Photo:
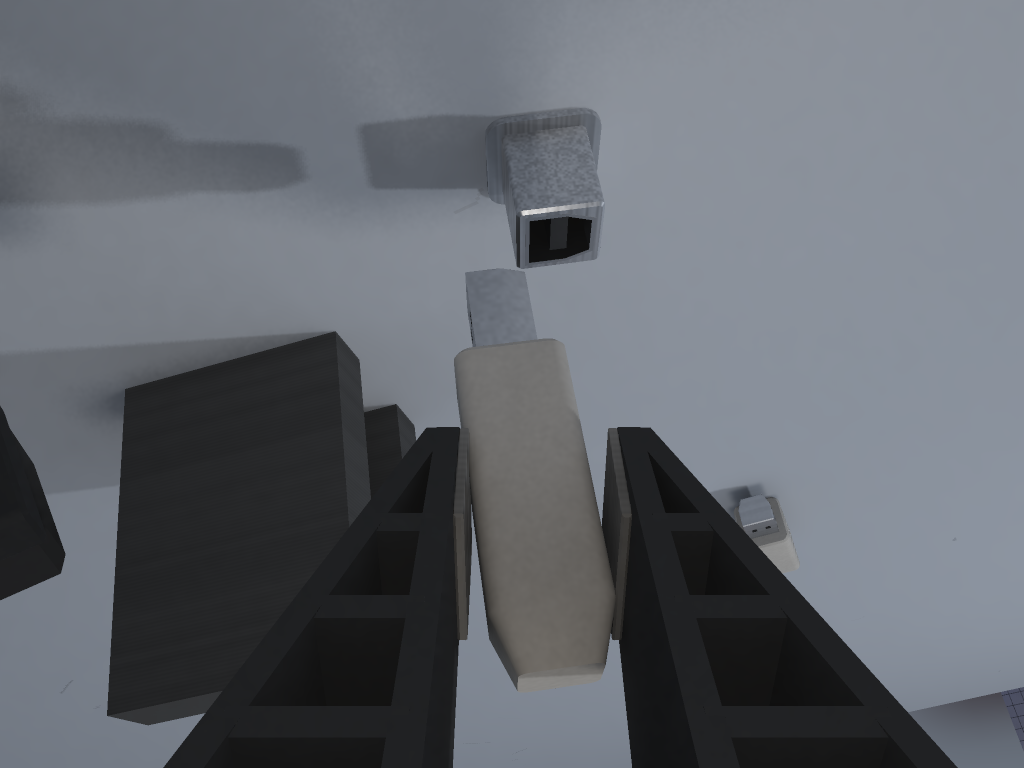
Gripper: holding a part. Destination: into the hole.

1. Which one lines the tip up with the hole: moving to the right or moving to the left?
Right

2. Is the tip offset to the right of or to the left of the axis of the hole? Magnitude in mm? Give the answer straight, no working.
Left, 9.1 mm

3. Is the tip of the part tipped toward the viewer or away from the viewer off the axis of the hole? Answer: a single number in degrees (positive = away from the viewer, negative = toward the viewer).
1.0

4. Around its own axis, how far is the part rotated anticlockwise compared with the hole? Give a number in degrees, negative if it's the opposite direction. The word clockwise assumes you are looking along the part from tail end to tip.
-1.0

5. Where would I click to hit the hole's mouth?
[559, 238]

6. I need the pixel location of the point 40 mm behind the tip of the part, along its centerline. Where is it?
[547, 598]

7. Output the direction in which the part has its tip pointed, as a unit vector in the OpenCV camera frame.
[-0.14, -0.85, 0.50]

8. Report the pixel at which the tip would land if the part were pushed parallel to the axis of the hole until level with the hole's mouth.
[489, 252]

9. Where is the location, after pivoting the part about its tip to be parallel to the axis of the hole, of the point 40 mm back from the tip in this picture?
[548, 600]
